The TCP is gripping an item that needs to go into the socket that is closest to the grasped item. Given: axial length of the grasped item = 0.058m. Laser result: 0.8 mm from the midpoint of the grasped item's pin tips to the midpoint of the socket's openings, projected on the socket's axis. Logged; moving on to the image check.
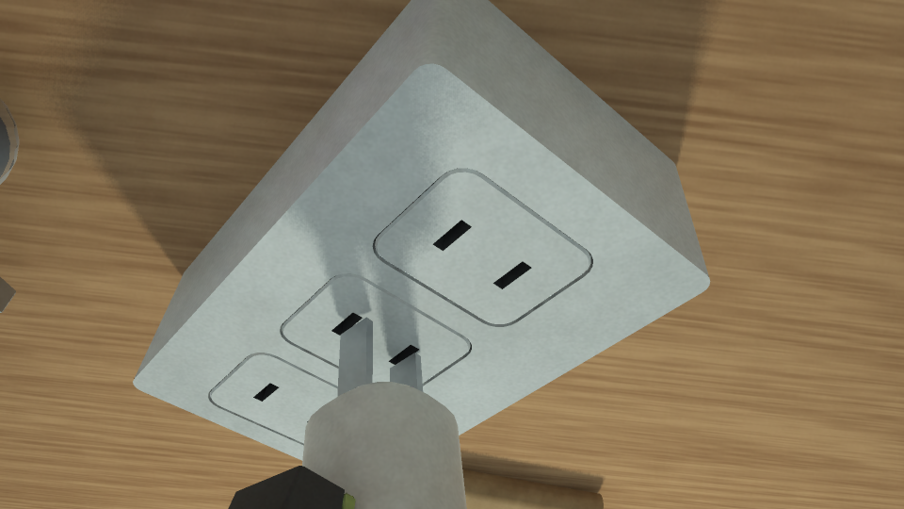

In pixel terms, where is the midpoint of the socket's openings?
[375, 340]
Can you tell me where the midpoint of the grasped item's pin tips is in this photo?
[381, 344]
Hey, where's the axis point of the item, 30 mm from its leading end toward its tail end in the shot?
[383, 497]
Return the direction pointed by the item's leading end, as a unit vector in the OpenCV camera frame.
[-0.09, -0.65, 0.76]
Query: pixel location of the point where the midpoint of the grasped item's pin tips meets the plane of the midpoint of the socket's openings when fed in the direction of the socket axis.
[382, 340]
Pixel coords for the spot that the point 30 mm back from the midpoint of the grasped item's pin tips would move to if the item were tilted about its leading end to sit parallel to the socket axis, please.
[355, 503]
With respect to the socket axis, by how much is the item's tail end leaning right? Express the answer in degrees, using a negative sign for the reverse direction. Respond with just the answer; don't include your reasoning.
7.3
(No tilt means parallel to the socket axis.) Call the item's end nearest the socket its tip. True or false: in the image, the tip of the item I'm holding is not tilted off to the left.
False
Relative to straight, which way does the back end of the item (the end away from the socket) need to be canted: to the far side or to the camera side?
Far side
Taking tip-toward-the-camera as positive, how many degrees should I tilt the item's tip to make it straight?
4.6 degrees
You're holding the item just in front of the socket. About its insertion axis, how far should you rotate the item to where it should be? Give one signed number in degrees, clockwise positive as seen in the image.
-10.8°
